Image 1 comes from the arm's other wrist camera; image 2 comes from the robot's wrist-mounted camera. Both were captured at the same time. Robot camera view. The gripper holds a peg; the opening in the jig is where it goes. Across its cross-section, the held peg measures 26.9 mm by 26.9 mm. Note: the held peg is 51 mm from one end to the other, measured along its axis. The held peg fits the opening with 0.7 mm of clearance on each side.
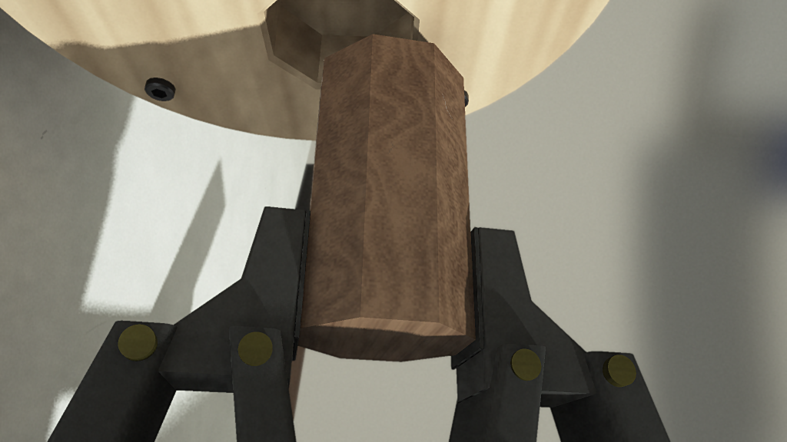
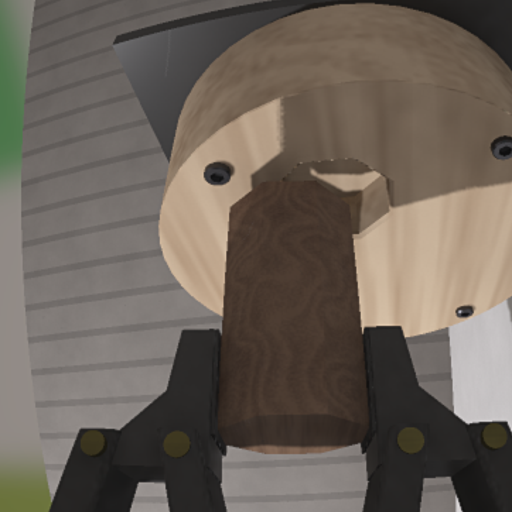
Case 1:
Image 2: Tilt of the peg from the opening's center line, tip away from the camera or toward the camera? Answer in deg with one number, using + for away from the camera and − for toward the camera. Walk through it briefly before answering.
If it were straight, the peg would be seen about 50° from end-on
It's seen about 50° from end-on
Its back end leans 50 - 50 = 0°
Answer: 0

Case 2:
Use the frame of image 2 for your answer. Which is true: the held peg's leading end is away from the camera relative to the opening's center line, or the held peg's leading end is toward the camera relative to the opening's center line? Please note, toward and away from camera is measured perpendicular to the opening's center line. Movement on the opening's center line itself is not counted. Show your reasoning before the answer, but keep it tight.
Image 2: tip at [289, 221], opening at [332, 204]
Image 1: tip at [390, 86], opening at [340, 40]
Let g be the gap along the axis, d the offset away from image 2's camera, and s the offset to the right in image 2
s ≈ -10.4 mm
In image 2 it looks 3.2 mm out along the axis: 0.75 g + 0.67 d + 0.04 s = 3.2
In image 1 it looks 7.6 mm out along the axis: 0.73 g - 0.68 d = 7.6
Solving: g = 7.6 mm, d = -3.1 mm
Answer: toward

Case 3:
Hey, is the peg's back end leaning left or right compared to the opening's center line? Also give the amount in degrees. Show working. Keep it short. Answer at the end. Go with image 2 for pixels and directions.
Tip at [289, 221]
50 mm back along its center line: [293, 431]
If it were straight, that would be at [293, 431]
The difference has a component of 0.0 px left
At about 5.35 px/mm, that's 0.0 / 5.35 = 0.0 mm
Its back end leans asin(0.0 / 50) = 0° that way
Answer: 0°

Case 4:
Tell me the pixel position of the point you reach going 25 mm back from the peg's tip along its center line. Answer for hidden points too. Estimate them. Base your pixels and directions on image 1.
[387, 197]

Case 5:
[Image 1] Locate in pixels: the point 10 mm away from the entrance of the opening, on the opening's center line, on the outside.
[337, 81]

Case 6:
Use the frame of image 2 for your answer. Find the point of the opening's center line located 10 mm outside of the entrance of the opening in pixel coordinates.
[335, 235]

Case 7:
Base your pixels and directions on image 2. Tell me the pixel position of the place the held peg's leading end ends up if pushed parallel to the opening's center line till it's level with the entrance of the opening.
[289, 197]

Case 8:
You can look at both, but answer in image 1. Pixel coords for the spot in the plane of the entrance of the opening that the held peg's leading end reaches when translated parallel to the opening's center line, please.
[390, 57]
